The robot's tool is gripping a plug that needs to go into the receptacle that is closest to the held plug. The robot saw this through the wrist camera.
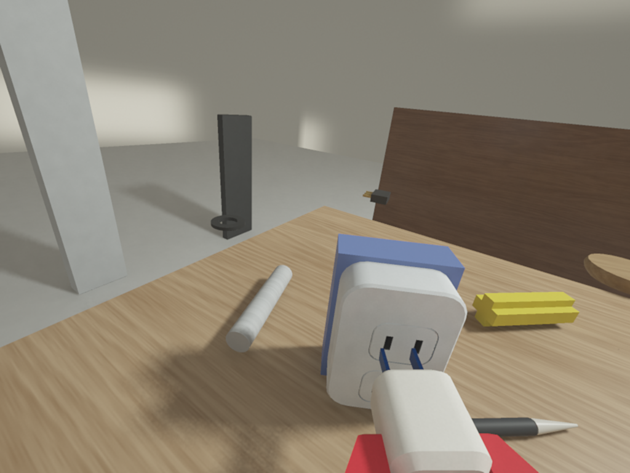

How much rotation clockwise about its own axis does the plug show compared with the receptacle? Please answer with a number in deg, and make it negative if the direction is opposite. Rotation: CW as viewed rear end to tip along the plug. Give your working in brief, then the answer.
Across its tip, its midline runs from [379, 353] to [413, 353]
Matched to the receptacle, that would run from [379, 351] to [413, 354]
So it's rolled about 5° counterclockwise
=> -5
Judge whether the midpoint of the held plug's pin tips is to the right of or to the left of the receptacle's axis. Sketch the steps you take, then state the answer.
Tip at [396, 353], receptacle at [402, 345]
Gap along the axis ≈ 5.4 mm
Pushed straight in, it lands at [394, 342]
Its miss has a component of 7.9 px left
Scale that way ≈ 2.37 px/mm
Offset = 7.9 / 2.37 = 3.3 mm
=> Left
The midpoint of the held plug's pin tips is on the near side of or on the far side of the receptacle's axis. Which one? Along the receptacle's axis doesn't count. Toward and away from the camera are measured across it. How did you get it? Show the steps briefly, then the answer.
Tip at [396, 353], receptacle at [402, 345]
Gap along the axis ≈ 5.4 mm
Pushed straight in, it lands at [394, 342]
Its miss has a component of 3.5 px to the near side
Scale that way ≈ 1.75 px/mm
Offset = 3.5 / 1.75 = 2.0 mm
=> Near side
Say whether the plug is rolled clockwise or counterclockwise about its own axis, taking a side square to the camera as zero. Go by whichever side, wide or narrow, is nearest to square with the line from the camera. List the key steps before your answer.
Across its tip, its midline runs from [379, 353] to [413, 353]
Square to the camera, that would run from [379, 357] to [413, 348]
So it's rolled about 20° clockwise
=> Clockwise
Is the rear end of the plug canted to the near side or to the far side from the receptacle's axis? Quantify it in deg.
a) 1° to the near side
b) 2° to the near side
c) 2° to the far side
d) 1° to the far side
c
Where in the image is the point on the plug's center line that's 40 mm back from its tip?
[434, 466]
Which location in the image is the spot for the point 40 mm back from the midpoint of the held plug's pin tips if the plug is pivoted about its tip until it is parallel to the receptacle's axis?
[423, 465]
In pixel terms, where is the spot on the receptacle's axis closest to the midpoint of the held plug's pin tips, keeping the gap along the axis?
[405, 355]
